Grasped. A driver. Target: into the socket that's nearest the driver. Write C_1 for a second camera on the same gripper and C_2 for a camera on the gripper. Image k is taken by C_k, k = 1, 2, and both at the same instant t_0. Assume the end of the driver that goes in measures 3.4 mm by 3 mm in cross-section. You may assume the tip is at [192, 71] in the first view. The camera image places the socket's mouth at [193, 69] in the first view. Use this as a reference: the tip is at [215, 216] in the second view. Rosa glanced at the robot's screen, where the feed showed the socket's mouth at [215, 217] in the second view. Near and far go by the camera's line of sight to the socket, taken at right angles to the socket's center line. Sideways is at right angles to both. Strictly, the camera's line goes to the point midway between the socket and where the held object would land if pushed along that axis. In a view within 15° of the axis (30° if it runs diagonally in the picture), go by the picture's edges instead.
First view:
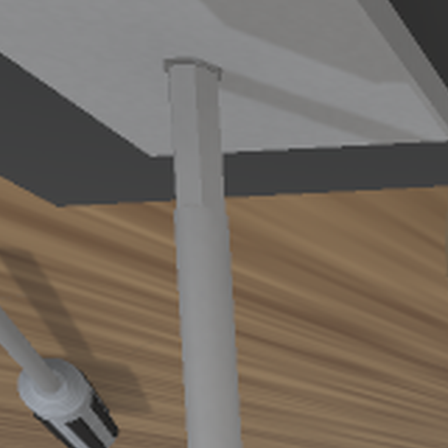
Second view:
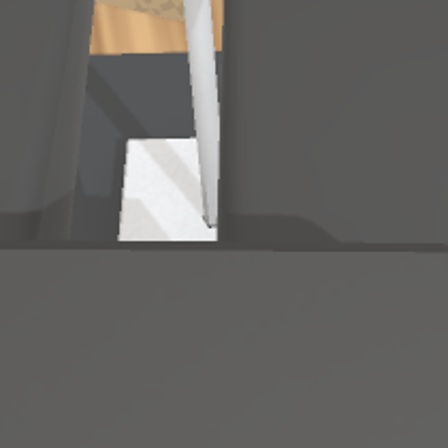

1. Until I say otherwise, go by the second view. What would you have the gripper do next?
It's lined up and straight, so guide it straight in.
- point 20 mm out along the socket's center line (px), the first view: [211, 355]
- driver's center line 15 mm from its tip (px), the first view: [205, 286]
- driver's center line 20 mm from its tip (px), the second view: [208, 131]
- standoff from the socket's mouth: 0.2 mm
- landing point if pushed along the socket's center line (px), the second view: [215, 217]
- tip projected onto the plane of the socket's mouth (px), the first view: [192, 69]
